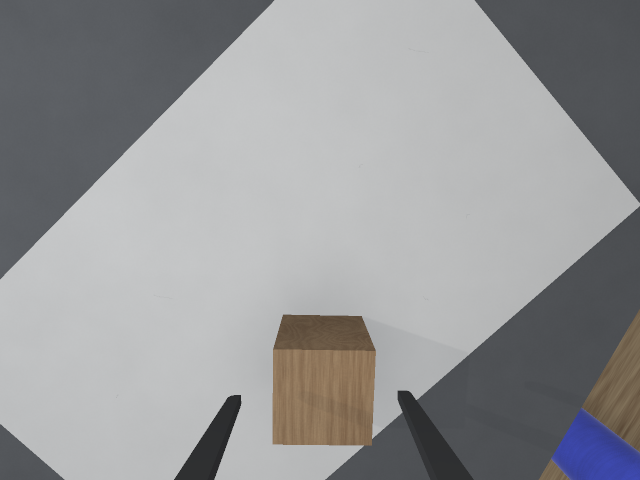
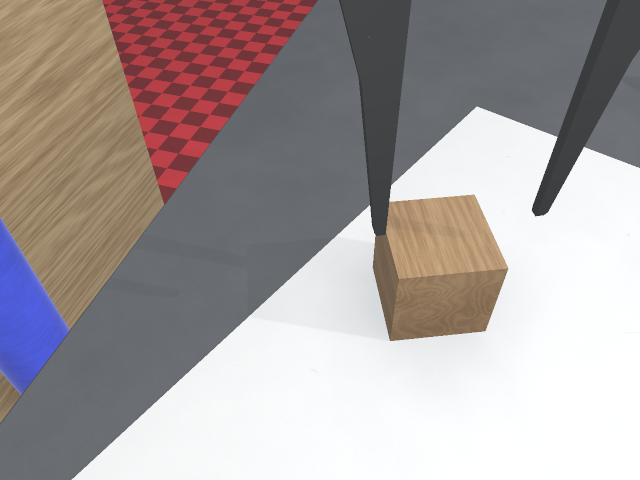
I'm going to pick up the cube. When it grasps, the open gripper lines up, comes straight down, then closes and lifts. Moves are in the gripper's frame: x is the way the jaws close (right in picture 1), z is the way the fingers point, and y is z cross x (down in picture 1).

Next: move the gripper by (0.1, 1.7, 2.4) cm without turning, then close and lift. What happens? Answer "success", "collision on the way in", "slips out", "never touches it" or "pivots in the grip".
success

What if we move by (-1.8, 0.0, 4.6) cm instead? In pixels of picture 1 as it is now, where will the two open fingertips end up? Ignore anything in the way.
(225, 347) and (340, 343)

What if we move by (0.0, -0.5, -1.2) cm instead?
(232, 404) and (406, 399)

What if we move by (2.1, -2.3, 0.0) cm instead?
(294, 338) and (453, 334)

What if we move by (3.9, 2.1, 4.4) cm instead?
(338, 384) and (452, 381)

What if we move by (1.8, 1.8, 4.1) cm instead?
(297, 384) and (412, 380)

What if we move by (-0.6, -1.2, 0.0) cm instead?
(222, 368) and (381, 364)

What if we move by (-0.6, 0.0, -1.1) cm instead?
(215, 418) and (386, 413)
